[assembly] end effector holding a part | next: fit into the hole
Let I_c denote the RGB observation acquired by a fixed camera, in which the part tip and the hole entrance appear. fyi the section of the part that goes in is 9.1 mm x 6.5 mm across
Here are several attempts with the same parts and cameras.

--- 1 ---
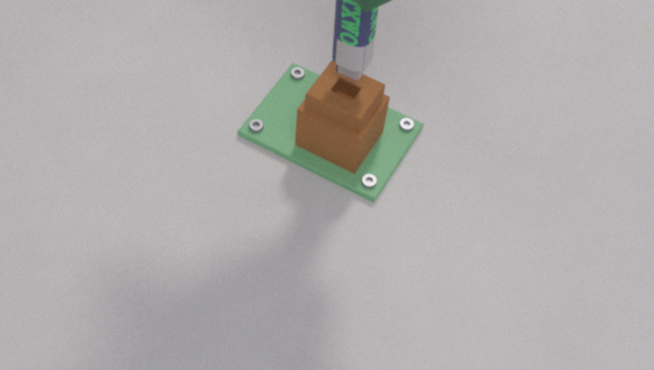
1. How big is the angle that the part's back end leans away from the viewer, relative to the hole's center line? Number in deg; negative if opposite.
0.6
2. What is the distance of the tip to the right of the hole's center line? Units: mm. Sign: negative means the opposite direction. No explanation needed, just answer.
1.0
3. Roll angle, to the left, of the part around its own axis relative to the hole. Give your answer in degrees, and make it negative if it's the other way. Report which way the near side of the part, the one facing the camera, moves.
-1.4
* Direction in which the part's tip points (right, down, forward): [-0.04, 0.58, 0.81]

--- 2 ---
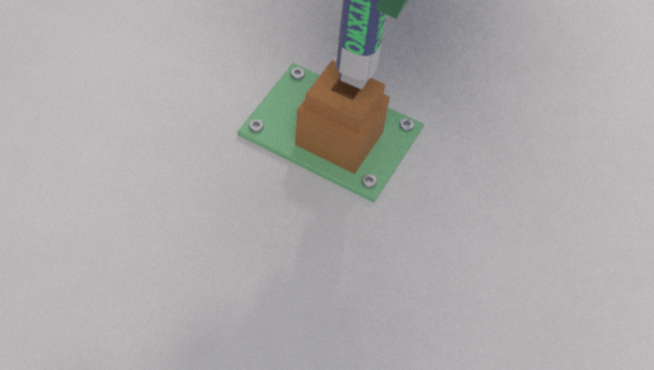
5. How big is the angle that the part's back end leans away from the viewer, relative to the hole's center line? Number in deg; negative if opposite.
0.0
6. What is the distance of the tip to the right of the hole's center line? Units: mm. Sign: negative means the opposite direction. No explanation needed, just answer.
2.7
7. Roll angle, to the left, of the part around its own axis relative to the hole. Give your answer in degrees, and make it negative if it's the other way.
-2.3
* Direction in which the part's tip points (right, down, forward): [-0.07, 0.57, 0.82]

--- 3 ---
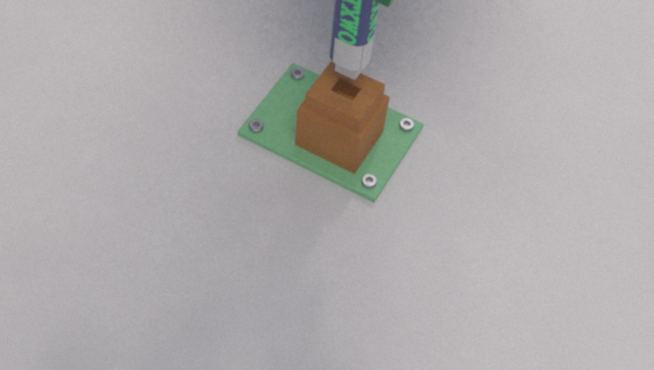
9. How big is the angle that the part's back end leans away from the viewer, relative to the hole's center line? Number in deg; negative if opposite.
0.0
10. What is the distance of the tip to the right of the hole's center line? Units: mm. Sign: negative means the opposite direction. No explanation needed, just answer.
0.0
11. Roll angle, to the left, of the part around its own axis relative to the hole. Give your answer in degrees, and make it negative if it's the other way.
0.0
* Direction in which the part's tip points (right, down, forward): [-0.07, 0.57, 0.82]

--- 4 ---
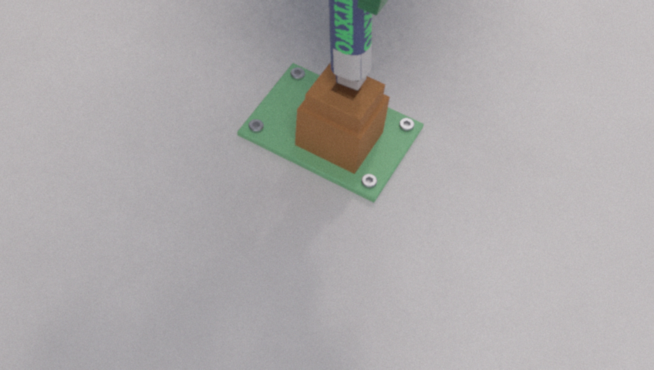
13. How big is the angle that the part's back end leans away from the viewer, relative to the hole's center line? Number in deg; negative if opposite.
2.5
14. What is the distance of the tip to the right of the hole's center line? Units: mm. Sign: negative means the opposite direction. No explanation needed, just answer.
1.6
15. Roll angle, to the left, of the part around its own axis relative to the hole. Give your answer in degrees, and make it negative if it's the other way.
0.0
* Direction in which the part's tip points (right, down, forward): [0.03, 0.61, 0.79]

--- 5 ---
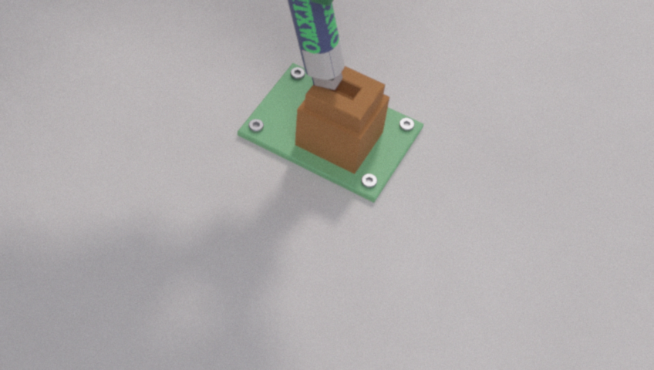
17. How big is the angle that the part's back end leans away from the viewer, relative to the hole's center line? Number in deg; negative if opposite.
5.3
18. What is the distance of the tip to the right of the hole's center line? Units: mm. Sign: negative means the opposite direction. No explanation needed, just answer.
-6.8
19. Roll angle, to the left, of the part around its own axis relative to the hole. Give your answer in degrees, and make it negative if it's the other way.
-2.1
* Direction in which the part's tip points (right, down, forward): [0.17, 0.65, 0.74]
